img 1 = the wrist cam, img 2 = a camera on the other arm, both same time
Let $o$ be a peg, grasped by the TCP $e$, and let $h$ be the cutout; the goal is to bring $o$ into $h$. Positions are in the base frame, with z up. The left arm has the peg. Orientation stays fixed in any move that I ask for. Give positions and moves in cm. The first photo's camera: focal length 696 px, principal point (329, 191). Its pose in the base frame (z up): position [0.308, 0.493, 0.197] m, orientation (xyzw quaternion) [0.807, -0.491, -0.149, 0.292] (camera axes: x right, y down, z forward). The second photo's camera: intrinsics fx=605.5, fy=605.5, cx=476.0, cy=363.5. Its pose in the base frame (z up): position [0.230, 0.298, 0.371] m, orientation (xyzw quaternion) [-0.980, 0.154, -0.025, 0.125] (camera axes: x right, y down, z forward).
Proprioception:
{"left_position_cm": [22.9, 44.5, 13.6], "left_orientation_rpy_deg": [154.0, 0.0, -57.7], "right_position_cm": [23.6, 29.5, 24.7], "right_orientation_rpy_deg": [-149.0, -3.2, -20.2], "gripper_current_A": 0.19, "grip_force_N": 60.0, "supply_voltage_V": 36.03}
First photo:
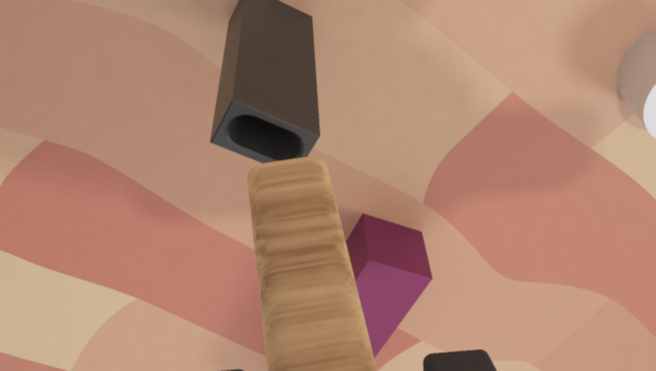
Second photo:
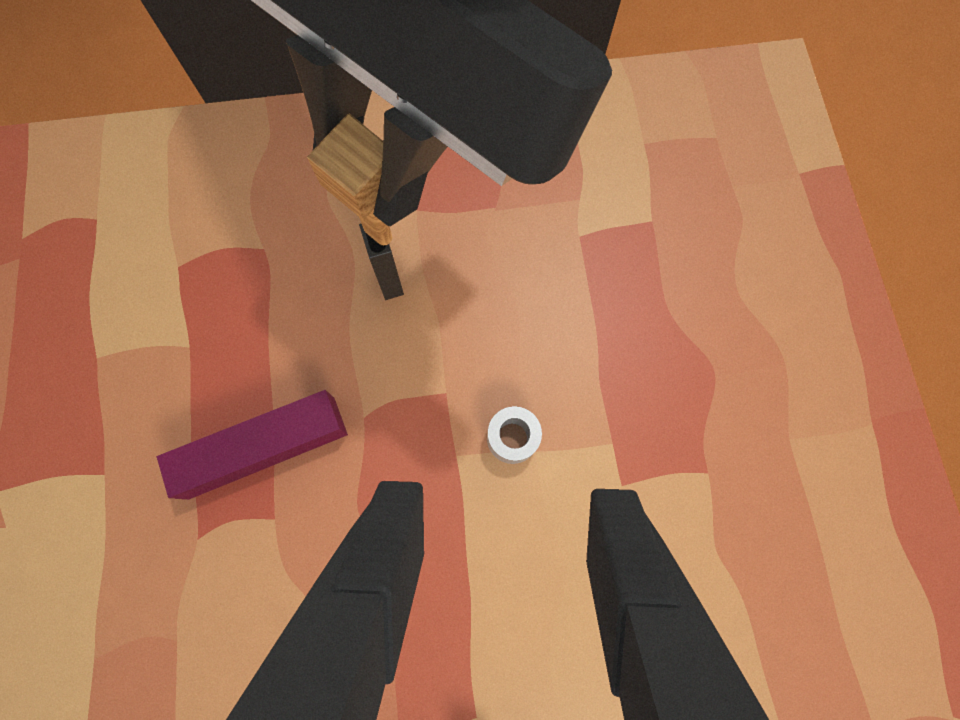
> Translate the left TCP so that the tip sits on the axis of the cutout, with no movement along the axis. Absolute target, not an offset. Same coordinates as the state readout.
[22.7, 44.9, 13.6]

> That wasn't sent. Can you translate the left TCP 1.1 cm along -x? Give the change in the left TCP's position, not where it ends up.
[-1.1, 0.0, 0.0]
